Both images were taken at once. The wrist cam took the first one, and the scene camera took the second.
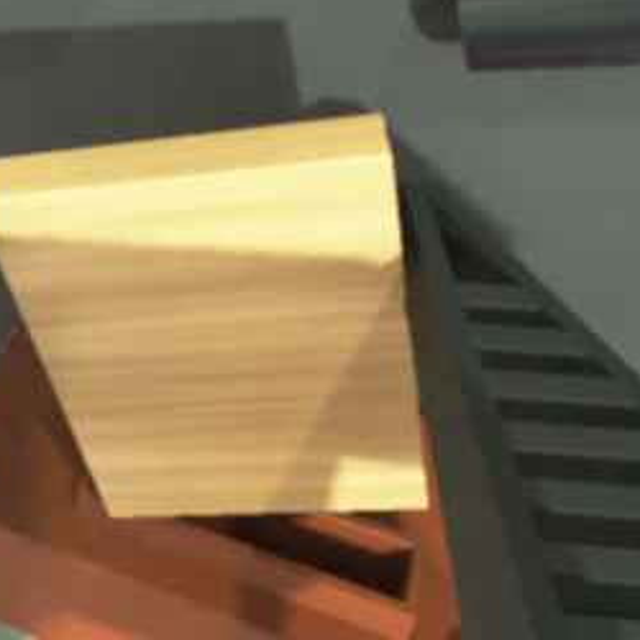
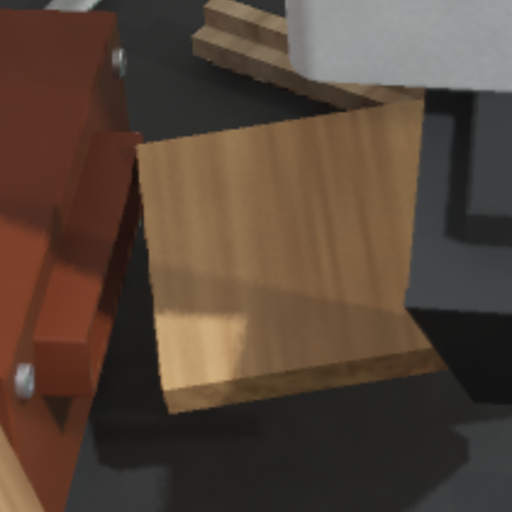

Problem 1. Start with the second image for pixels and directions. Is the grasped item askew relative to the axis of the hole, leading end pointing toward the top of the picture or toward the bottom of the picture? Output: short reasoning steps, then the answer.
Leading end at (151, 275)
30 mm back along its center line: (369, 240)
If it were straight, that would be at (371, 283)
The difference has a component of 42.9 px toward the top of the picture
At about 7.4 px/mm, that's 42.9 / 7.4 = 5.8 mm
Its rear end leans asin(5.8 / 30) = 11° that way, so its leading end points toward the bottom of the picture
Answer: down

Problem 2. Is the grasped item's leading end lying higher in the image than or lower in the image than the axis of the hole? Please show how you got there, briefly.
Leading end at (151, 275), hole at (119, 259)
Gap along the axis ≈ 4.6 mm
Pushed straight in, it lands at (118, 274)
Its miss has a component of 15.0 px toward the bottom of the picture
Scale that way ≈ 7.35 px/mm
Offset = 15.0 / 7.35 = 2.0 mm
Answer: lower

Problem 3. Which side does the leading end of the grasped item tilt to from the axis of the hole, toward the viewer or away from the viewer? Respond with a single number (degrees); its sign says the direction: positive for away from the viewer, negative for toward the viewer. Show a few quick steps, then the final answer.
If it were straight, the grasped item would be seen about 80° from end-on
It's seen about 86° from end-on
Its rear end leans 86 - 80 = 6° away from the viewer, so its leading end points toward the viewer
Answer: -6

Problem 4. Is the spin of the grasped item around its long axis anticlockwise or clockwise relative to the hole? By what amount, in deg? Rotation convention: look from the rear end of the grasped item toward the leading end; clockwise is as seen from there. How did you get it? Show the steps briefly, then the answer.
Across its leading end, its midline runs from (138, 157) to (165, 402)
Matched to the hole, that would run from (144, 185) to (158, 375)
So it's rolled about 16° anticlockwise
Answer: 16° anticlockwise
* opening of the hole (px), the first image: (245, 515)
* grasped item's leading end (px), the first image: (262, 491)
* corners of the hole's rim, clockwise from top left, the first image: (107, 440), (412, 546), (404, 601), (89, 485)
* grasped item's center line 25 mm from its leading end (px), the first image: (231, 378)
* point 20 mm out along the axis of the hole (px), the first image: (256, 427)
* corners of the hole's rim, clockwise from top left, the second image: (141, 145), (146, 185), (94, 384), (88, 341)
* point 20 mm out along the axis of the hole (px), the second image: (264, 264)
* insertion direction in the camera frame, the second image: [-0.99, -0.03, 0.10]
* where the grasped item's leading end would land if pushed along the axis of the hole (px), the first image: (259, 510)

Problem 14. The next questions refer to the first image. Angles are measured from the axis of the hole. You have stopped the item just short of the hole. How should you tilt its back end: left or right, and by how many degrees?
Right, 12°
